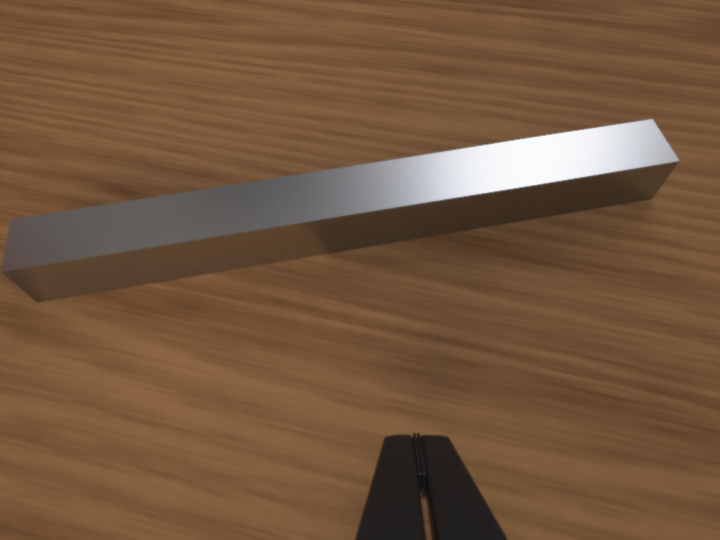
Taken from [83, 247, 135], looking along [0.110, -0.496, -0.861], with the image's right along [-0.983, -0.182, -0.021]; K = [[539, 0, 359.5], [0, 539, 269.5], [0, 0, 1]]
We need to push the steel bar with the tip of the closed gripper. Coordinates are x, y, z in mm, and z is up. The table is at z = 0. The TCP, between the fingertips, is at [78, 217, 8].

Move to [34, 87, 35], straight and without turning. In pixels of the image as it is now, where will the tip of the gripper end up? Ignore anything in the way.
[625, 9]

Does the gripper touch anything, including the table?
No

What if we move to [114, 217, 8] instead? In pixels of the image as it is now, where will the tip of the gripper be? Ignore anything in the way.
[265, 416]

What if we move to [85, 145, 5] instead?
[425, 200]
